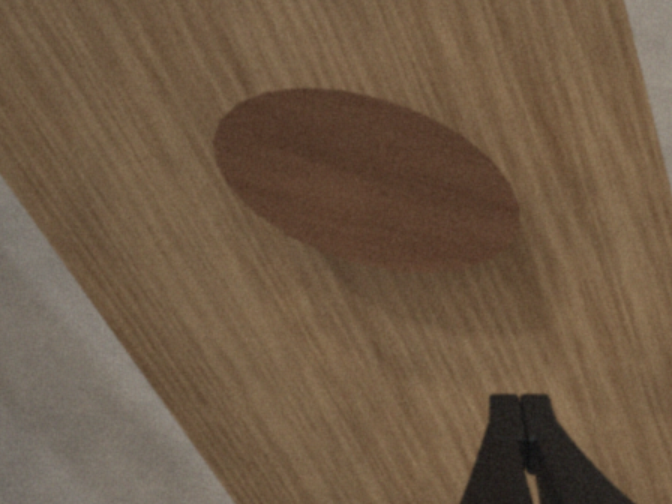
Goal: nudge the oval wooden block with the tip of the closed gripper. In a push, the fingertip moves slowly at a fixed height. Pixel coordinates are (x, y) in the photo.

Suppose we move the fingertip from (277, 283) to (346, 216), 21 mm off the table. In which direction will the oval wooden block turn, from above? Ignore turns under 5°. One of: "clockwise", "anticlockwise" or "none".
none
